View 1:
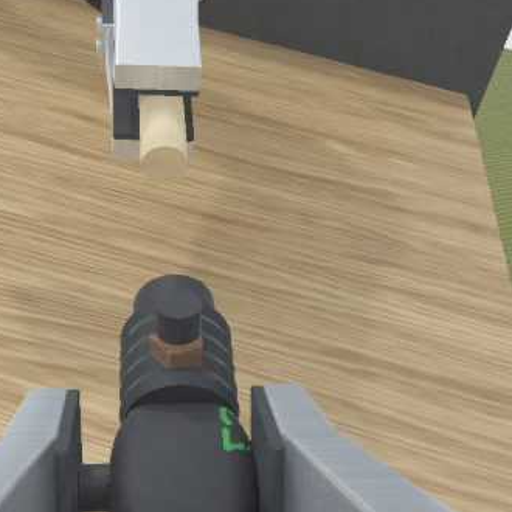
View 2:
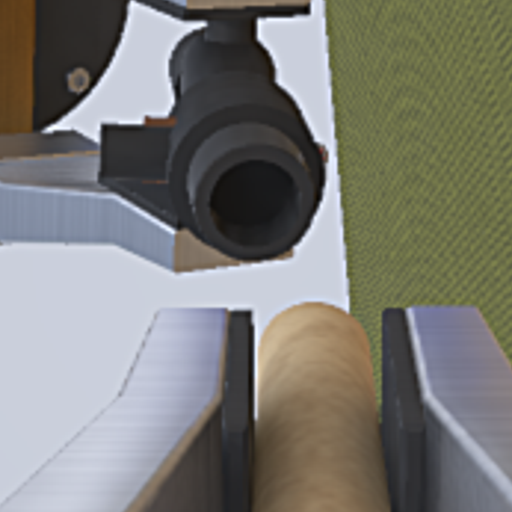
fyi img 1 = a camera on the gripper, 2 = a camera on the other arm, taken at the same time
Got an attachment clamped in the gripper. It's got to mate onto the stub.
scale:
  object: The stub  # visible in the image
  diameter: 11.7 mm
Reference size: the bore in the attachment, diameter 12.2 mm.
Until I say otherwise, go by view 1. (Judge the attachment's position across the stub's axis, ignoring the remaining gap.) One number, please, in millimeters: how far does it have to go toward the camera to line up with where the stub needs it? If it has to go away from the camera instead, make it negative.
-6.9 mm

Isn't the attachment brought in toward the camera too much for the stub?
Yes

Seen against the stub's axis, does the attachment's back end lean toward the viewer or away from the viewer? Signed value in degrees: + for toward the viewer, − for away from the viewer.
6.4

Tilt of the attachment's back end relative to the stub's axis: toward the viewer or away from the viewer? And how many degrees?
toward, 6.4°
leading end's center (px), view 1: [173, 305]
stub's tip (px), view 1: [164, 165]
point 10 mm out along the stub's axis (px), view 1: [165, 191]
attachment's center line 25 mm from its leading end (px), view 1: [178, 391]
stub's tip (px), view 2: [313, 354]
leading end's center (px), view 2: [255, 204]
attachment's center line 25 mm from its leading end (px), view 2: [238, 153]
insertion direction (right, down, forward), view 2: [-0.01, 0.30, -0.95]
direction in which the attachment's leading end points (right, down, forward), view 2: [0.10, 0.31, -0.95]
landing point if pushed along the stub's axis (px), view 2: [247, 352]
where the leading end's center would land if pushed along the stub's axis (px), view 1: [164, 142]

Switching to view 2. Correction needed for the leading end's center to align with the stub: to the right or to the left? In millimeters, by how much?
right, 6.9 mm

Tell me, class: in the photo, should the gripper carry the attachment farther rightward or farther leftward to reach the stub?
It should carry it farther rightward.
